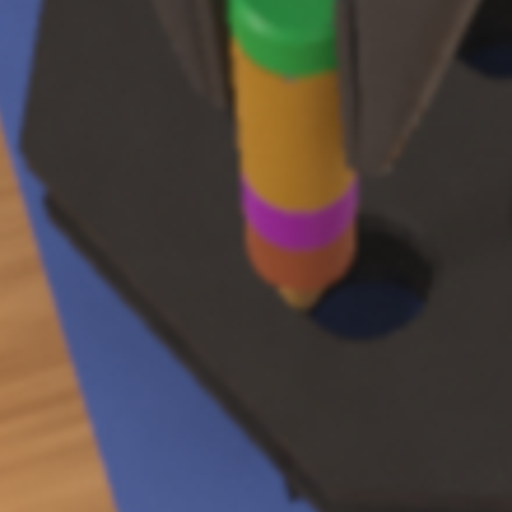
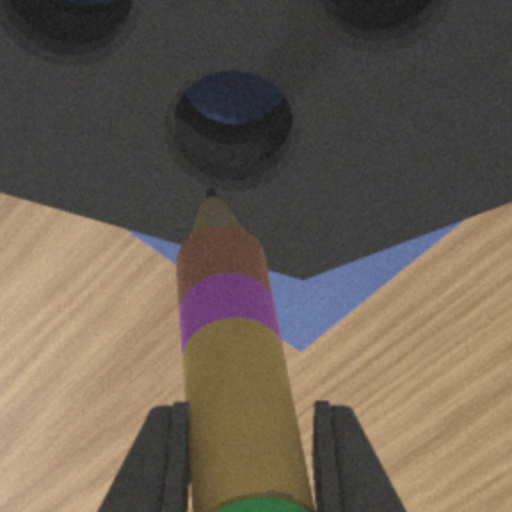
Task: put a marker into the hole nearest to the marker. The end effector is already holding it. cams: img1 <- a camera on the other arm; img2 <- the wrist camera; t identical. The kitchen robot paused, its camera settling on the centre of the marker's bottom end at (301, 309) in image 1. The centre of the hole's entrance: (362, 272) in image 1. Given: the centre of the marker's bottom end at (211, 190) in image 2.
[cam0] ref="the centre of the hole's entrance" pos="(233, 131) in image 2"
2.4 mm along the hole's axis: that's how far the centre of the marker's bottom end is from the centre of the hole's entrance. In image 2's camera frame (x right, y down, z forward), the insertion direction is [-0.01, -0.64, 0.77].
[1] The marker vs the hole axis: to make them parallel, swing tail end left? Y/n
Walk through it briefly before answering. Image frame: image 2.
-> Leading end at (211, 190)
50 mm back along its center line: (233, 360)
If it were straight, that would be at (200, 362)
The difference has a component of 32.6 px right
At about 6.59 px/mm, that's 32.6 / 6.59 = 4.9 mm
Its tail end leans asin(4.9 / 50) = 6° that way, so its leading end points left
Answer: Yes
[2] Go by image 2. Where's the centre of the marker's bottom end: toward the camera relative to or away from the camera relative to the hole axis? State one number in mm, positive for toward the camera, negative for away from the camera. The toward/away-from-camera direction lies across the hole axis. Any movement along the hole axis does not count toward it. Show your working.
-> Image 2: leading end at (211, 190), hole at (233, 131)
Image 1: leading end at (301, 309), hole at (362, 272)
Let g be the gap along the axis, d the offset away from image 2's camera, and s the offset to the right in image 2
s ≈ -3.7 mm
In image 2 it looks 11.4 mm out along the axis: 0.46 g + 0.89 d + 0.02 s = 11.4
In image 1 it looks -4.6 mm out along the axis: 0.47 g - 0.67 d - 0.57 s = -4.6
Solving: g = 2.4 mm, d = 11.7 mm
Answer: -11.7
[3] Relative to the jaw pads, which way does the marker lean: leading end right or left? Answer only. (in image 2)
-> Left
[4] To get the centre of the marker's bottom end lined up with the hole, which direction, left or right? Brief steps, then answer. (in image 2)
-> Leading end at (211, 190), hole at (233, 131)
Gap along the axis ≈ 2.4 mm
Pushed straight in, it lands at (211, 184)
Its miss has a component of 19.4 px left
Scale that way ≈ 5.26 px/mm
Offset = 19.4 / 5.26 = 3.7 mm
Answer: Right
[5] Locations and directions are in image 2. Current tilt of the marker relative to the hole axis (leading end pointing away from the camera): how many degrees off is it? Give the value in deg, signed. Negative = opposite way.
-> 1
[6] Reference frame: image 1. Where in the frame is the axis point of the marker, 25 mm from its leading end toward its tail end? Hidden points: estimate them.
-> (300, 240)
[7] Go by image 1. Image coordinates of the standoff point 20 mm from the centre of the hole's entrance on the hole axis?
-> (354, 210)
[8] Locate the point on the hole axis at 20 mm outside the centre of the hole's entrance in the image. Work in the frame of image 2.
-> (231, 186)
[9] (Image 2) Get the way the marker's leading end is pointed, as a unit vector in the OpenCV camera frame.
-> [-0.11, -0.63, 0.77]
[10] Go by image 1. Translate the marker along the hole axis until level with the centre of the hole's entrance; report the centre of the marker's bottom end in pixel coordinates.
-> (303, 316)
